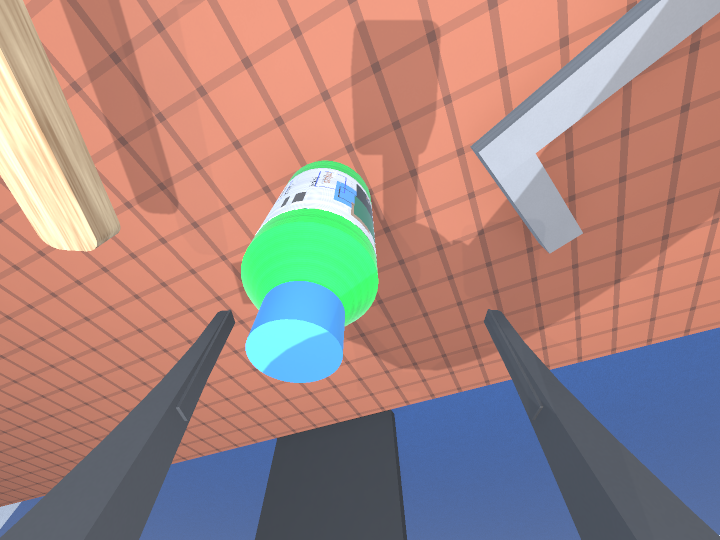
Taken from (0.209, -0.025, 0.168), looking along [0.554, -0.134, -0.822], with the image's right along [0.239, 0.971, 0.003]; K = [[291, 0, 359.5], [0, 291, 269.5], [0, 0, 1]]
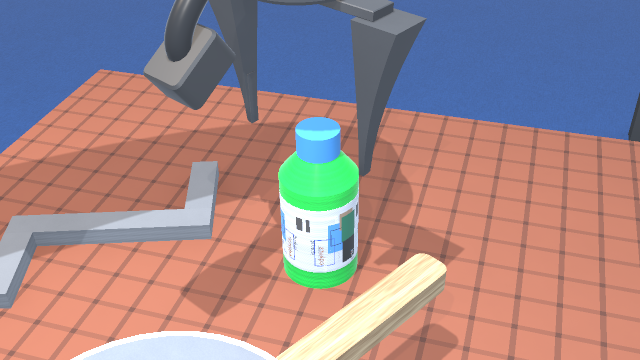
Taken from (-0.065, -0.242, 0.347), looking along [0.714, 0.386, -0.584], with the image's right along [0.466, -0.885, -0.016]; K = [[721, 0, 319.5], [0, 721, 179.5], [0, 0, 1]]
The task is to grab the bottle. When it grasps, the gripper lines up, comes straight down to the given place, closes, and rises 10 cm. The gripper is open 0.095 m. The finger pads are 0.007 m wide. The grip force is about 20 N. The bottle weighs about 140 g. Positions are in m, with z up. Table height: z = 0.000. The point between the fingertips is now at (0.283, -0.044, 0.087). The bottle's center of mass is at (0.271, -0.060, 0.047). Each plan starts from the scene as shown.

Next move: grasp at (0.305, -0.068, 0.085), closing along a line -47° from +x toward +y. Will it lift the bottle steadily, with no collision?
No

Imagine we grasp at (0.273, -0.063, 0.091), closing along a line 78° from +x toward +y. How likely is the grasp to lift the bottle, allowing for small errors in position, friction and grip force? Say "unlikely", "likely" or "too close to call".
likely

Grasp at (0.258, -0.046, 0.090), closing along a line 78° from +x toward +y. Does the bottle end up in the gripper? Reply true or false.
false

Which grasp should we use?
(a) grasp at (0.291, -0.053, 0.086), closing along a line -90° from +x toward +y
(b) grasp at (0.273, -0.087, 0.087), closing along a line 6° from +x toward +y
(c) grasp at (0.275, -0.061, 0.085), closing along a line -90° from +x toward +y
(c)

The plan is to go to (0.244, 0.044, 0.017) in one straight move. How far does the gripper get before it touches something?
About 0.009 m
